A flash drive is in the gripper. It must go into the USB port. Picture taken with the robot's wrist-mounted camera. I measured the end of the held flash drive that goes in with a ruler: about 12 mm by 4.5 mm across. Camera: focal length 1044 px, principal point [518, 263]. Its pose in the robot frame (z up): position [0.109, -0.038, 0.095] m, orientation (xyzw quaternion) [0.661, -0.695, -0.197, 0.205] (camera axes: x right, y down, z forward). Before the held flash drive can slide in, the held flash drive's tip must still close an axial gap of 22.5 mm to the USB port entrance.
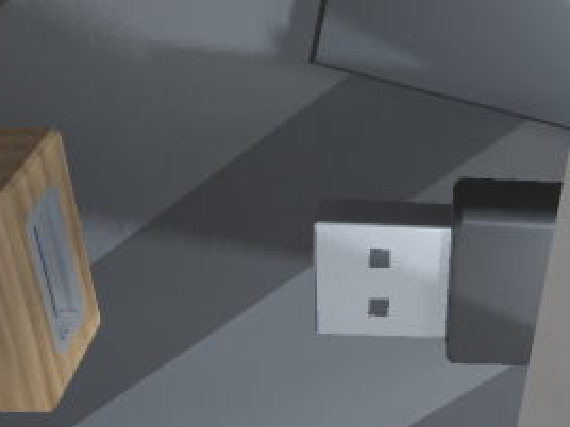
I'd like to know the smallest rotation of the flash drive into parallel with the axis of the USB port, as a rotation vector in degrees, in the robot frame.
[-3, 0, 3]
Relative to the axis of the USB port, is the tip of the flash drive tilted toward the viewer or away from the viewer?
toward
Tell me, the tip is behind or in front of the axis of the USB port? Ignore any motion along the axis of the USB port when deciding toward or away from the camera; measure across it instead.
behind
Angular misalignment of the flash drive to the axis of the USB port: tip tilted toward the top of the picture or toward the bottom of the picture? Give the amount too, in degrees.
up, 0.8 deg
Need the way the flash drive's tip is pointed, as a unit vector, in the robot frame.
[0.14, 0.99, 0.05]
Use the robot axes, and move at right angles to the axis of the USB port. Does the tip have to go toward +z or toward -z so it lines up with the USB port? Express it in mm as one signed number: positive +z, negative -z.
1.6
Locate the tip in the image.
[316, 266]
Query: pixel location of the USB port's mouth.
[56, 270]
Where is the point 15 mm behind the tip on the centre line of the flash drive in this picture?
[482, 273]
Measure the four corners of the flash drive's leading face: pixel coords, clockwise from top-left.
[317, 196], [319, 306], [314, 335], [313, 222]
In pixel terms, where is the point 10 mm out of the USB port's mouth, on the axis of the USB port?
[171, 273]
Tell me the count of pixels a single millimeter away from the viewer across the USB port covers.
4.5
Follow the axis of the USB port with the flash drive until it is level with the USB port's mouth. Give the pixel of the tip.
[62, 261]
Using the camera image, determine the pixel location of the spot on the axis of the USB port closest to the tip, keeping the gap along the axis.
[314, 276]
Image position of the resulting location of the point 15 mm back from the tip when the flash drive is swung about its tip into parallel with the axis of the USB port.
[483, 270]
